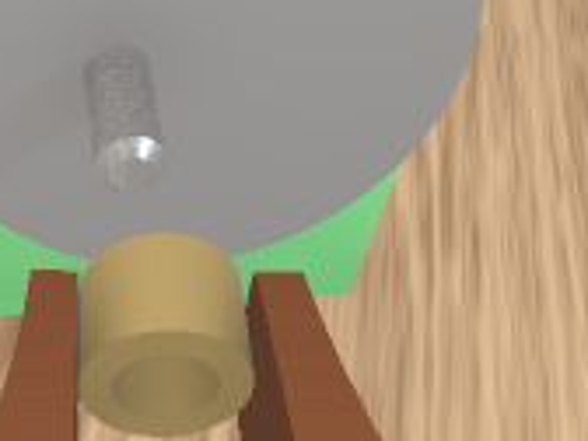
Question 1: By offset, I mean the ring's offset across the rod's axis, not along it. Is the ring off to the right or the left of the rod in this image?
The right
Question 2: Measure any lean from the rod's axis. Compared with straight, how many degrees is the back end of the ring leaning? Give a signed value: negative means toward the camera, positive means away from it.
-5°
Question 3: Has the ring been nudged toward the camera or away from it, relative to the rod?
Toward it
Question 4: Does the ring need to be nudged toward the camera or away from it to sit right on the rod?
Away from it
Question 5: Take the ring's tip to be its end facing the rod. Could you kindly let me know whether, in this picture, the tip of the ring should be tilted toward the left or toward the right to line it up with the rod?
The tip should be tilted toward the left.
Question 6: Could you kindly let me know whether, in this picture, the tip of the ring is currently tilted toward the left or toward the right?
The tip is tilted toward the right.
